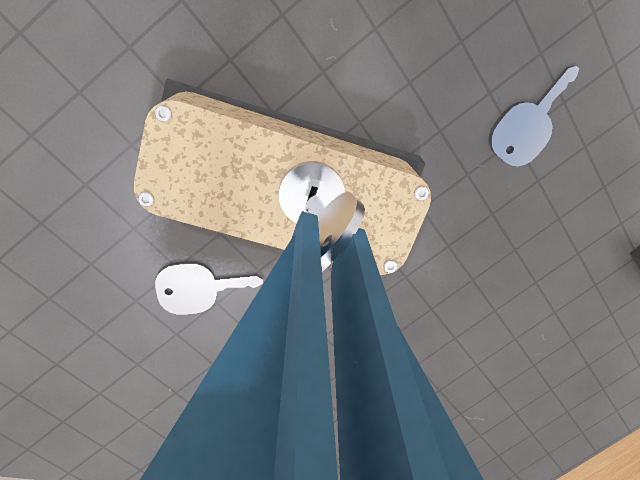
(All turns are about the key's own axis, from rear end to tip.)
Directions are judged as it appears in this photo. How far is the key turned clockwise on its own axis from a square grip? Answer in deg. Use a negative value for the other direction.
22
